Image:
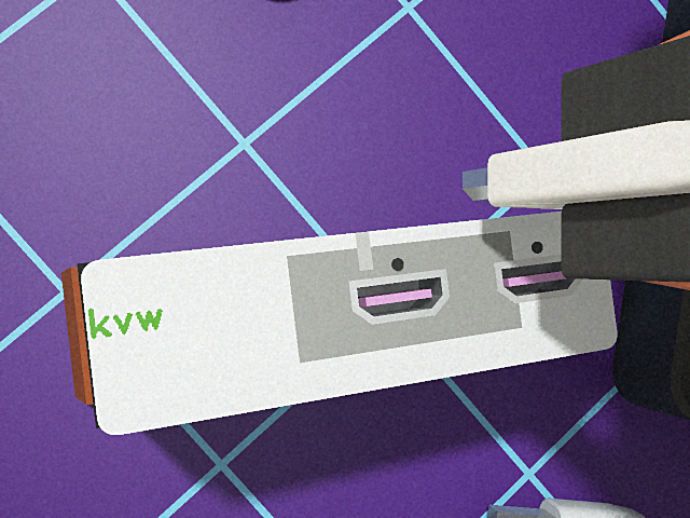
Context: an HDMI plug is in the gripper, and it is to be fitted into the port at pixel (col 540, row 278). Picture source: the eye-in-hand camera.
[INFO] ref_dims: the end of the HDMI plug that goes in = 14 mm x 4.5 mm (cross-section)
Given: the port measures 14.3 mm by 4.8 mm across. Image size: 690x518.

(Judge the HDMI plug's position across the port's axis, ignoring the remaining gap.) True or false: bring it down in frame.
True
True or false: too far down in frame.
False
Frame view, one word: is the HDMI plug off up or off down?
up
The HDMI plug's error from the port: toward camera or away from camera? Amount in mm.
Toward camera, 6.1 mm.
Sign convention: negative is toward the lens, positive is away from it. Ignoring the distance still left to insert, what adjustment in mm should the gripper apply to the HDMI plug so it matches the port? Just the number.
6.1
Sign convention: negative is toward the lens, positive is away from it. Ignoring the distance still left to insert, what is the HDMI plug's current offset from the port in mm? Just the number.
-6.1
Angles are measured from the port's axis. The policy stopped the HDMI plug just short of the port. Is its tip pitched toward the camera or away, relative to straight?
Its tip is pitched toward the camera.
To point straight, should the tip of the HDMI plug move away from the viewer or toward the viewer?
away
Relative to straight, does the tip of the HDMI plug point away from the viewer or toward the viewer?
toward
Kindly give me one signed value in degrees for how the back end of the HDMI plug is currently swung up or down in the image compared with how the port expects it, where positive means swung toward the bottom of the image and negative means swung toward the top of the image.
+5°
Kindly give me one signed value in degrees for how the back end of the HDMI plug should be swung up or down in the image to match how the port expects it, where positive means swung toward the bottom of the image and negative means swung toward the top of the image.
-5°
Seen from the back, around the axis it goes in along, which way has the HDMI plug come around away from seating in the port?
Clockwise
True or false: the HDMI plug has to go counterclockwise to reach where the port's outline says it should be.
True.
